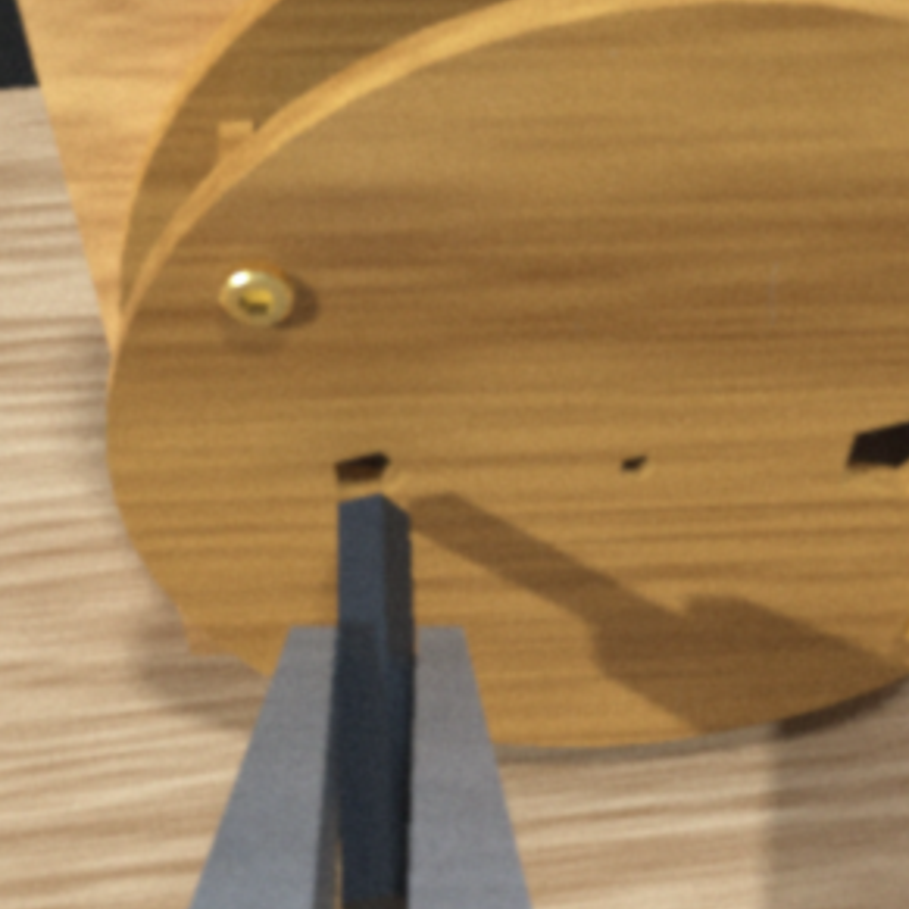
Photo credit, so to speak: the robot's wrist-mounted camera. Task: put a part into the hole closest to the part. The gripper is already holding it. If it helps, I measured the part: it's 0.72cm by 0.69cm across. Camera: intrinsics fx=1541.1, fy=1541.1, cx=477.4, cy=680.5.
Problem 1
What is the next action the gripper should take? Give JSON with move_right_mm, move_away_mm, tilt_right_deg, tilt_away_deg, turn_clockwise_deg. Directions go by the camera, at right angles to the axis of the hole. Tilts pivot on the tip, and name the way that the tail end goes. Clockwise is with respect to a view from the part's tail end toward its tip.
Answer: {"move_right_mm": -0.1, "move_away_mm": -0.1, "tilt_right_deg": 0, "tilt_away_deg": 0, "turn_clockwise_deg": 0}
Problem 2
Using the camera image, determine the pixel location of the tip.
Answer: [370, 516]
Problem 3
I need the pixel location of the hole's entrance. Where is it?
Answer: [368, 477]
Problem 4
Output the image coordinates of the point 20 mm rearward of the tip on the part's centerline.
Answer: [374, 695]
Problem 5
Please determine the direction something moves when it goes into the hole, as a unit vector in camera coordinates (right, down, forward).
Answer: [-0.06, -0.84, 0.53]
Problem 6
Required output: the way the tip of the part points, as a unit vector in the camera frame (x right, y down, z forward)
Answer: [-0.06, -0.85, 0.53]
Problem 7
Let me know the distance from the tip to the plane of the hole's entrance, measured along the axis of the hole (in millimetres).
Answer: 4.7
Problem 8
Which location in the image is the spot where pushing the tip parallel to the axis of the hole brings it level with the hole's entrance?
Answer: [369, 477]
